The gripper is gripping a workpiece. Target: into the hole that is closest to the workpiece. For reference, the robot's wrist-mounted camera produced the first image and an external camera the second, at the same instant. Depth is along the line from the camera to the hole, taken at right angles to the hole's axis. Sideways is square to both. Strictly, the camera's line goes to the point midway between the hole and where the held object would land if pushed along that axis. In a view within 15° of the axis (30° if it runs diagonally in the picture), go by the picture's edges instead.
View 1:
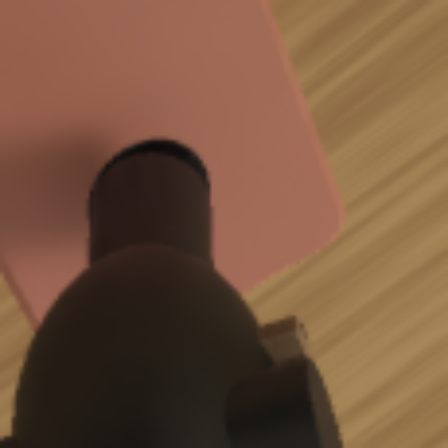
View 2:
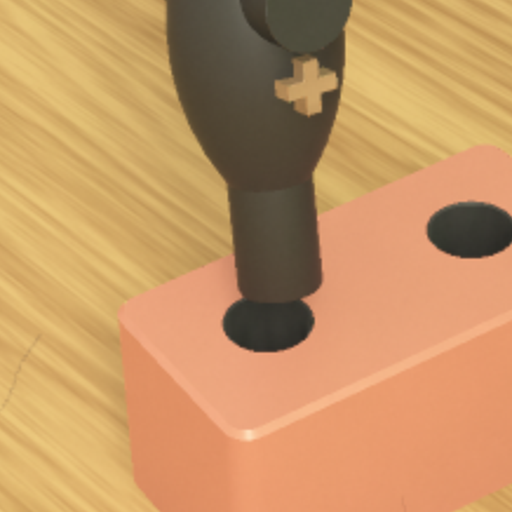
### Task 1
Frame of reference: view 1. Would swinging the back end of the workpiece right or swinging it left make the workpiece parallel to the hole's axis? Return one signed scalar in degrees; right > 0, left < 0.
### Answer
16

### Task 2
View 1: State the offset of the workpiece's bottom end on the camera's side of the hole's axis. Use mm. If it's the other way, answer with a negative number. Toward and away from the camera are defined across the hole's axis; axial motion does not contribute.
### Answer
2.0

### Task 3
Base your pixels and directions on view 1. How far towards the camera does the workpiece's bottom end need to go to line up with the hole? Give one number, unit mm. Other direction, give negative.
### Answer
-2.0

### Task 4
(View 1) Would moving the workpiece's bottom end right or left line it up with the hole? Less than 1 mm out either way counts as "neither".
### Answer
neither
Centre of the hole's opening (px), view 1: (149, 199)
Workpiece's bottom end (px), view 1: (150, 206)
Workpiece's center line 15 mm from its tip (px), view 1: (150, 321)
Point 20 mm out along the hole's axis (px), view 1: (239, 342)
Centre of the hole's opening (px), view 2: (268, 321)
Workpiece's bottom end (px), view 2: (280, 287)
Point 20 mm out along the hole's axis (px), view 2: (261, 173)
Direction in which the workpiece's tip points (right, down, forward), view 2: [0.14, 0.90, 0.42]
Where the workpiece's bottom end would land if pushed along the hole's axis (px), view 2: (281, 312)
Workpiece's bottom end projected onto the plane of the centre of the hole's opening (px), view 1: (135, 182)

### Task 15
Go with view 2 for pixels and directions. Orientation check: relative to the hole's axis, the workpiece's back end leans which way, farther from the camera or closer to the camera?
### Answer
Farther
